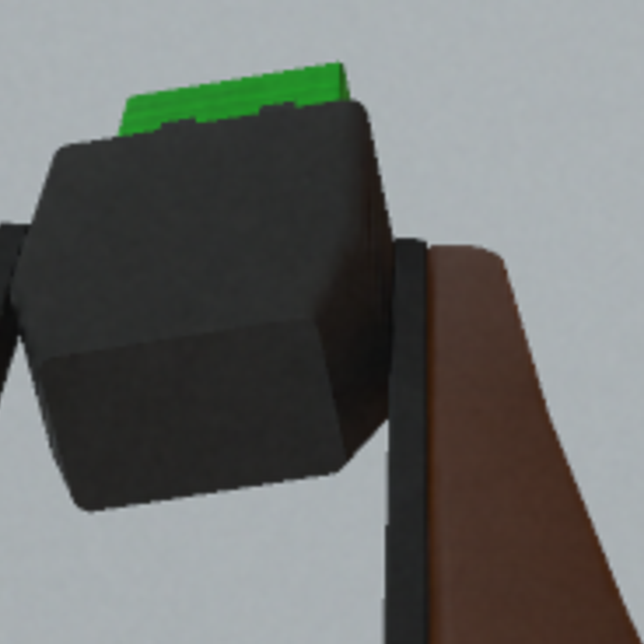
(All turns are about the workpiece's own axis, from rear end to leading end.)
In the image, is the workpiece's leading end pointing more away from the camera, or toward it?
Away
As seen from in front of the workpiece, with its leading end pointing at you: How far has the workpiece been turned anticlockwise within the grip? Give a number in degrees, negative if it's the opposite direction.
-13
